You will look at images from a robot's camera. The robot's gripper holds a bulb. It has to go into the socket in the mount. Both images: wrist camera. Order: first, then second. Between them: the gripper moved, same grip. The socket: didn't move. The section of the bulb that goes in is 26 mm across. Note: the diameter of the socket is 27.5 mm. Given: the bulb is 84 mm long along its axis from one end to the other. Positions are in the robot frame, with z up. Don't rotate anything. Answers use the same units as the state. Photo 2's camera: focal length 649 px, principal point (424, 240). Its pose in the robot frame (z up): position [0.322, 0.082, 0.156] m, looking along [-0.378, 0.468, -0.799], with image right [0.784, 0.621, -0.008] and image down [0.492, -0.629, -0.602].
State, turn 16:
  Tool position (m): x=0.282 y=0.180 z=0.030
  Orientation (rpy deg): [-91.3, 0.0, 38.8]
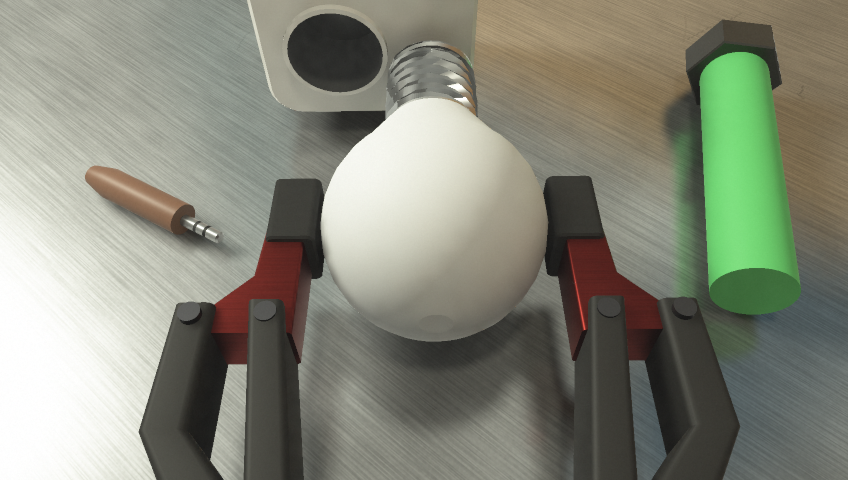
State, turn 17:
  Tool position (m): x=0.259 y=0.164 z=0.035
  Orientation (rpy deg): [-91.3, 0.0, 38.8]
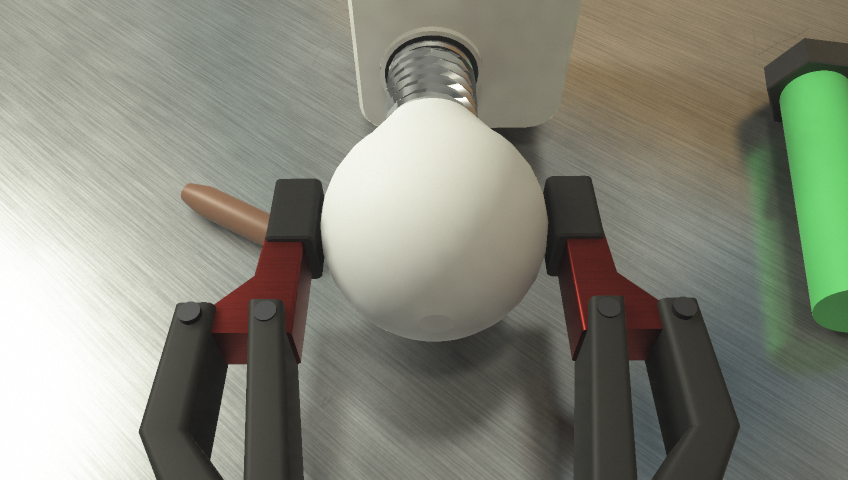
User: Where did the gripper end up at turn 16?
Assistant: x=0.282 y=0.180 z=0.030
